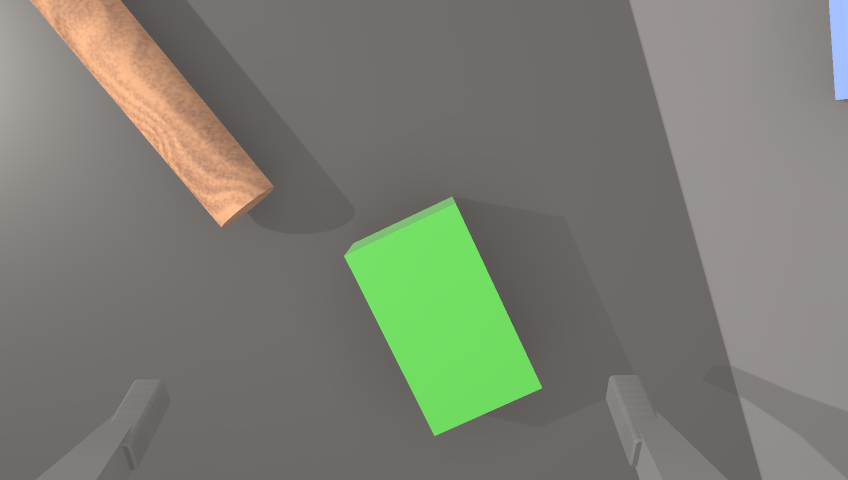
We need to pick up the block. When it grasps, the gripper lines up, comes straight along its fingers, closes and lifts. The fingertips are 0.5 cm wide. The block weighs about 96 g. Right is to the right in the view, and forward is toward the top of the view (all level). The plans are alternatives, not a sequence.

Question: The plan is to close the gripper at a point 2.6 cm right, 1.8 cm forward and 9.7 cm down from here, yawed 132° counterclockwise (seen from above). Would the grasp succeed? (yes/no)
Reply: no

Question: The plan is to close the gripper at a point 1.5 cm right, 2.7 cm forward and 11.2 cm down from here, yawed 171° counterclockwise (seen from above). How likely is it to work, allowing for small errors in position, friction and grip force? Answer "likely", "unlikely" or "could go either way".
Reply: unlikely
